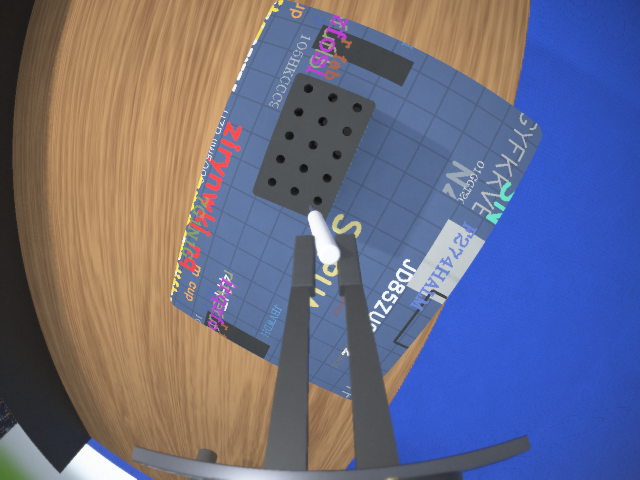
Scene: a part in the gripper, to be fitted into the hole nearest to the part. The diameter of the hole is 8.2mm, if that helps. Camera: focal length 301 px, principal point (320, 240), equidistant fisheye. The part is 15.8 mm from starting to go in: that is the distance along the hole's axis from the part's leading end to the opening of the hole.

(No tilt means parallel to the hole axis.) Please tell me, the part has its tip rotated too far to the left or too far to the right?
Too far to the left.
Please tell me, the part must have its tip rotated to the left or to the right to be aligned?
To the right.
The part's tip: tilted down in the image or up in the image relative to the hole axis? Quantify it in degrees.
down, 2°
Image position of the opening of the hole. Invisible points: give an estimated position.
(317, 200)
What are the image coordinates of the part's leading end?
(310, 204)
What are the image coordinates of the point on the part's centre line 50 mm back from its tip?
(316, 219)
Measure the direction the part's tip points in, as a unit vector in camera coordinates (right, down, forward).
[-0.11, -0.32, 0.94]
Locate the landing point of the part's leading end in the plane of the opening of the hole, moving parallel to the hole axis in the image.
(312, 200)
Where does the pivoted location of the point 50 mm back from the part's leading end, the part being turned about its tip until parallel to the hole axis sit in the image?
(300, 222)
